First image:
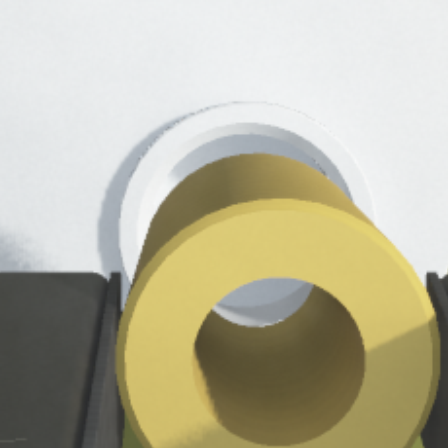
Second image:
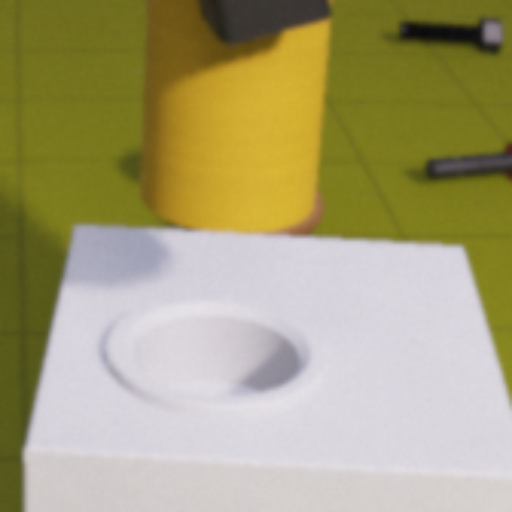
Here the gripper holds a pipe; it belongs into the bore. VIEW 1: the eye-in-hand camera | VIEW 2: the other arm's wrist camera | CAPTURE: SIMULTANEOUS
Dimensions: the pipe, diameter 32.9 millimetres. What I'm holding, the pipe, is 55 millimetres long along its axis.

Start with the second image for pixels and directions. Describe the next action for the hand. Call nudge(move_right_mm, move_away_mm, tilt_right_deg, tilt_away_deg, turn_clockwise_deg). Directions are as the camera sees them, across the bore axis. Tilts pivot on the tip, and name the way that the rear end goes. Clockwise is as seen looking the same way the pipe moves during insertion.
nudge(0.0, 0.0, 0, 0, 0)
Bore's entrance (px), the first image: (247, 232)
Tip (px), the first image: (255, 267)
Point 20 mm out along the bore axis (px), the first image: (252, 252)
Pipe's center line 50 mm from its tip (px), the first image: (276, 351)
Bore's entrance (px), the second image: (217, 346)
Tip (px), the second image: (227, 196)
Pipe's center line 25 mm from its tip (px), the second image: (235, 70)
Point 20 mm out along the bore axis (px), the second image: (223, 256)
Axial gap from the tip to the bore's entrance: 32.7 mm
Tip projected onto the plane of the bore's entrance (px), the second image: (217, 346)
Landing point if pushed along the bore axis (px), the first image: (247, 233)
